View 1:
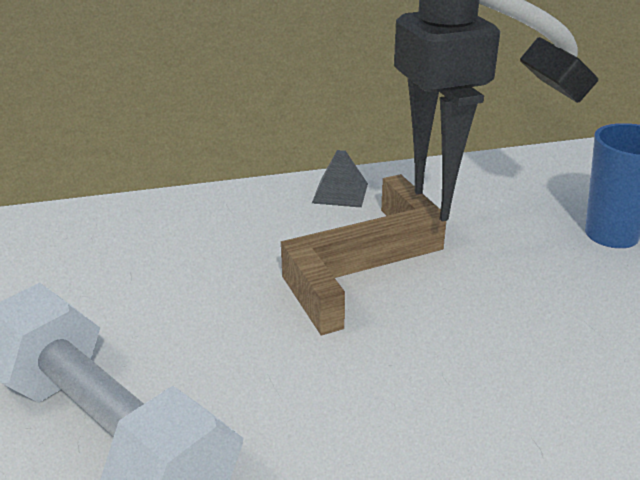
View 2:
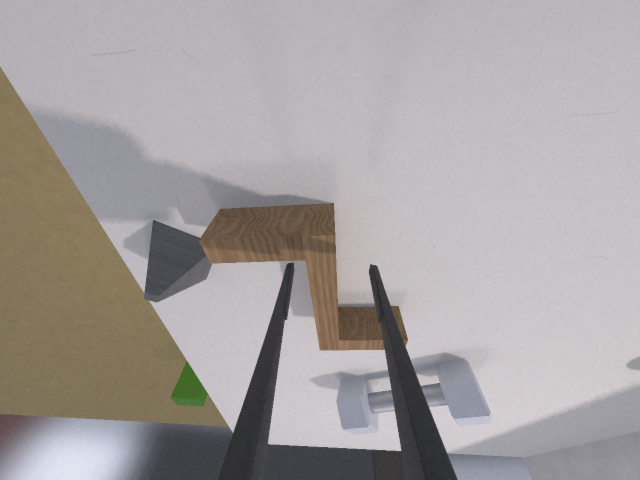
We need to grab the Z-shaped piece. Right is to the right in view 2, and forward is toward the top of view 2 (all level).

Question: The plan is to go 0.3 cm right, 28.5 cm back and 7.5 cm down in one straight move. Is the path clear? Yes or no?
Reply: No
